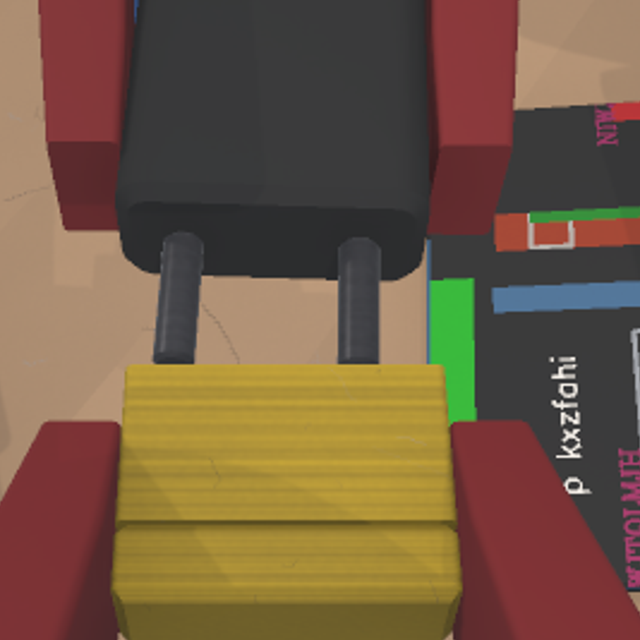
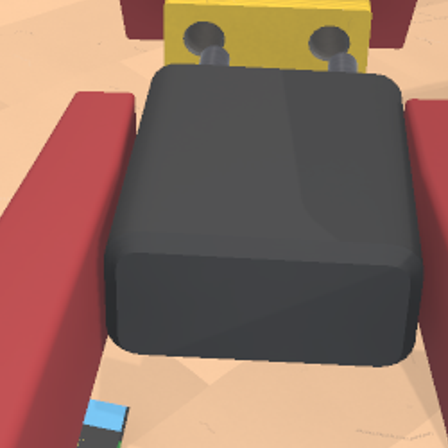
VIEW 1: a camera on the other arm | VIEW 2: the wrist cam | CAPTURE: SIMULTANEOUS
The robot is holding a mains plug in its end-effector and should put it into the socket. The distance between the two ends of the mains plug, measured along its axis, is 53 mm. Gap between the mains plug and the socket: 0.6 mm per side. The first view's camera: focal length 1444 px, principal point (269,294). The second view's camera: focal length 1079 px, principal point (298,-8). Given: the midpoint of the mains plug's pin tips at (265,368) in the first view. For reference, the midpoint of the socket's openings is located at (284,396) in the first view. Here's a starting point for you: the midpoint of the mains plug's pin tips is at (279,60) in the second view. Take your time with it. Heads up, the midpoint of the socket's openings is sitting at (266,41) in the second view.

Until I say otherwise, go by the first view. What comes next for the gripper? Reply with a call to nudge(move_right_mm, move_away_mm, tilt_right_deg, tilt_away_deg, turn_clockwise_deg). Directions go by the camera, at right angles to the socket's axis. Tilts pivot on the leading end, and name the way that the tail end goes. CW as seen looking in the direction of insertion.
nudge(1.9, -0.8, -2, 2, 0)

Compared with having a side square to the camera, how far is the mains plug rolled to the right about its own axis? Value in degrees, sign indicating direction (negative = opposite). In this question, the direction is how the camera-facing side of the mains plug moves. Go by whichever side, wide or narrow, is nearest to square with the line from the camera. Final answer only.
-1
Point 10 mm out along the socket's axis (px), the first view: (284,313)
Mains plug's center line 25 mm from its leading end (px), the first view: (274,172)
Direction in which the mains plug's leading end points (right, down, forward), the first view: [-0.04, 0.85, -0.53]
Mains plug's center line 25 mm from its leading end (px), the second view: (272,156)
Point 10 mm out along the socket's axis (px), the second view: (266,77)
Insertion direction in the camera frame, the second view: [-0.02, -0.48, 0.88]
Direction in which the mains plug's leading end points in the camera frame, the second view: [0.02, -0.44, 0.90]
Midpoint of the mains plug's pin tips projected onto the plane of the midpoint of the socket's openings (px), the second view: (279,46)
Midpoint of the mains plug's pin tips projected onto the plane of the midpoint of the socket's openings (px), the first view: (265,400)

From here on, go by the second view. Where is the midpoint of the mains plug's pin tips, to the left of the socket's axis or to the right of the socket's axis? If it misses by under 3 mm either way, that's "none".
none
